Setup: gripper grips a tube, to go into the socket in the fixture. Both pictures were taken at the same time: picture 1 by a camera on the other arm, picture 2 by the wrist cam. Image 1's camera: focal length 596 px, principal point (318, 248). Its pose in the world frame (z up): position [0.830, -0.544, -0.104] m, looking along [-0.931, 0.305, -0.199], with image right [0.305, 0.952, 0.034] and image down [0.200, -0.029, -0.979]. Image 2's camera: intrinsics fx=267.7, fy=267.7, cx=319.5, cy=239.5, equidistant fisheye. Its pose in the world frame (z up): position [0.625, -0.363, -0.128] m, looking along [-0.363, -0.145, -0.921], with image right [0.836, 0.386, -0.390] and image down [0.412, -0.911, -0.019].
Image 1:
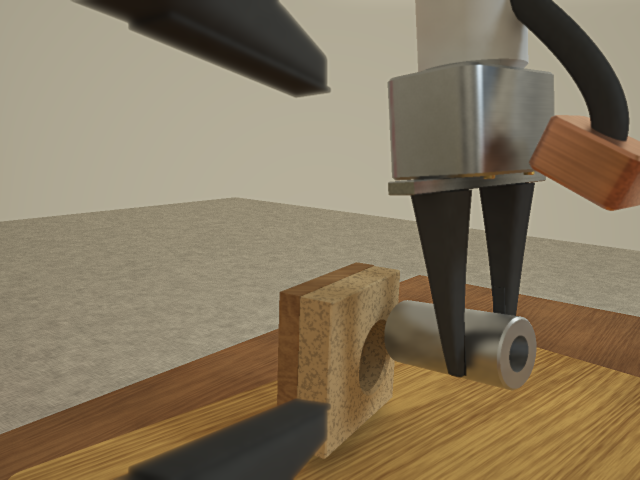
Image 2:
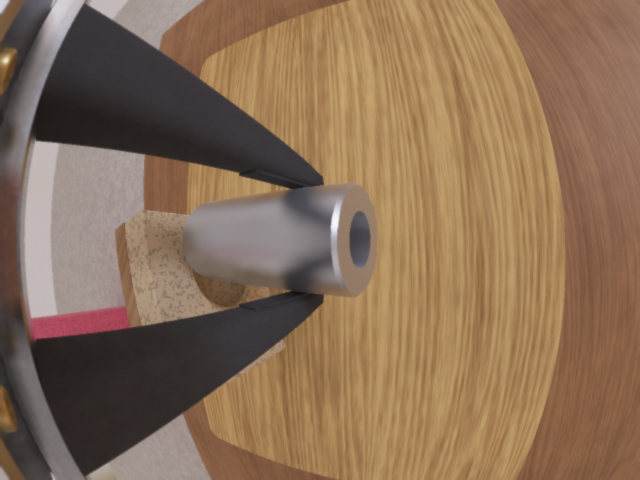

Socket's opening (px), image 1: (376, 357)
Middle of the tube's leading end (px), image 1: (405, 331)
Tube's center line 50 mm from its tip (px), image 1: (483, 346)
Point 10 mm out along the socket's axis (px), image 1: (392, 361)
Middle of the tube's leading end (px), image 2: (214, 239)
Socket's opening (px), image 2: (224, 269)
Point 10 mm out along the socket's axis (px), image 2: (237, 264)
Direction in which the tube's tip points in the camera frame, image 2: [-0.87, 0.00, 0.50]
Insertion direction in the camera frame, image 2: [-0.88, 0.30, 0.37]
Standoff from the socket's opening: 11.6 mm
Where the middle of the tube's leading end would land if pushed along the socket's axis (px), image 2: (198, 247)
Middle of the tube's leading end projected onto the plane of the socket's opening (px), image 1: (386, 327)
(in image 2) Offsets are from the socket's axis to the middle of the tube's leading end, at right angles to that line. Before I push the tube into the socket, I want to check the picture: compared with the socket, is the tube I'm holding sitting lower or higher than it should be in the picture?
higher
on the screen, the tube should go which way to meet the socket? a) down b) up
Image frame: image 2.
a
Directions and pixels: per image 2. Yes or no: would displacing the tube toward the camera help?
No
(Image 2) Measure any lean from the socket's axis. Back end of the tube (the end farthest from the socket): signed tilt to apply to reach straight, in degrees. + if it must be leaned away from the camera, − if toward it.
11°
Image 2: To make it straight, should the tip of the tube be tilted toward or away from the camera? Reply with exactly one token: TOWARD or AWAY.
TOWARD
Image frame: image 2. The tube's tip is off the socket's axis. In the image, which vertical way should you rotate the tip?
Down
